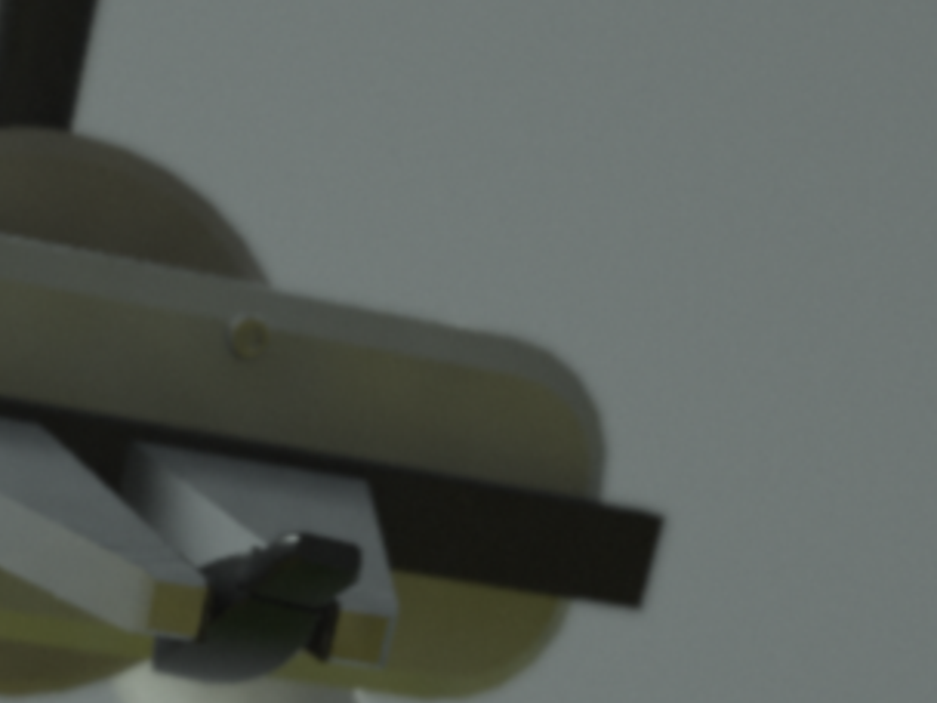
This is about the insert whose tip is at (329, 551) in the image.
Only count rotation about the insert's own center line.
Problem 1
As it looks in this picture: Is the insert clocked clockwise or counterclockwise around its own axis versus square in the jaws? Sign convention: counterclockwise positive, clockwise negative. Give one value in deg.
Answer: -4

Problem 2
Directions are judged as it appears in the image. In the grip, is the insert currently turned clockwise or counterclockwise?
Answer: clockwise

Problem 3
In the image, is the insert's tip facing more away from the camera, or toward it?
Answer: toward
